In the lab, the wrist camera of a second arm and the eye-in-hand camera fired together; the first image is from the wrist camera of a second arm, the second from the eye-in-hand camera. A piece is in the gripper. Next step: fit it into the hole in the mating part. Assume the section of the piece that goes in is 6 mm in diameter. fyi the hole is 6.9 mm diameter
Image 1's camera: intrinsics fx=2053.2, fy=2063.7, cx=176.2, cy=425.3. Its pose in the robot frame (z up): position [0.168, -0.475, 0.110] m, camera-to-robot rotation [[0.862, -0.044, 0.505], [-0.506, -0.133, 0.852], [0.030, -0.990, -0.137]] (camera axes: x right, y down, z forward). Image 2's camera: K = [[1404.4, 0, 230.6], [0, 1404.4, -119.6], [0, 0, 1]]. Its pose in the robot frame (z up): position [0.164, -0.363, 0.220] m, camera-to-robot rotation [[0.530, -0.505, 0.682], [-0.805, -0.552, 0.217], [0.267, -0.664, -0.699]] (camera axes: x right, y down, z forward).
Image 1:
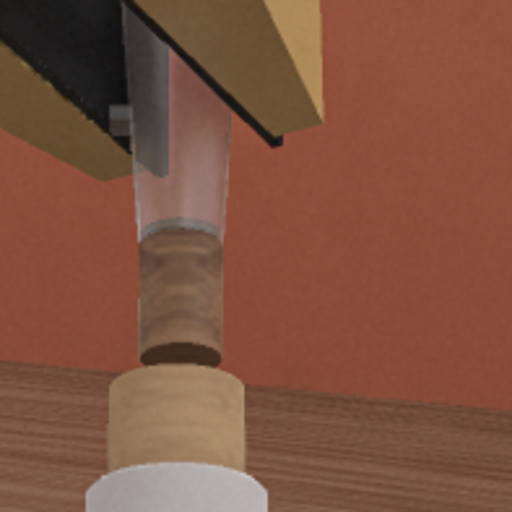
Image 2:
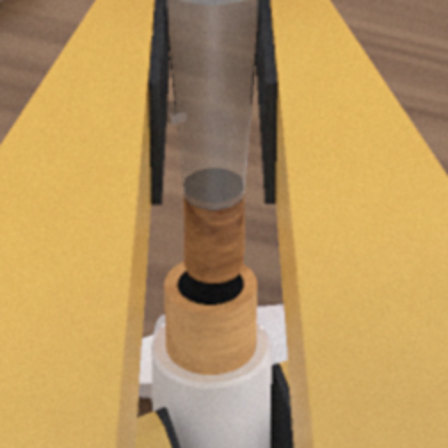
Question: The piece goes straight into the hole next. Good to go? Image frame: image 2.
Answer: Yes. It's lined up and straight, so slide it straight in.
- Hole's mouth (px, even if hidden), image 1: [176, 390]
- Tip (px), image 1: [181, 358]
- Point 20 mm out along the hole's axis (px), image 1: [176, 136]
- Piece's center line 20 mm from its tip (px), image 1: [180, 107]
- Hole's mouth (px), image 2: [210, 284]
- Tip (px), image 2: [214, 264]
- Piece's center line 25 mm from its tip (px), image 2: [213, 44]
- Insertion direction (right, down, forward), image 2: [0.00, 0.93, 0.36]
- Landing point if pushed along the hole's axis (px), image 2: [214, 284]
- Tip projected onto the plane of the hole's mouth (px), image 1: [181, 389]
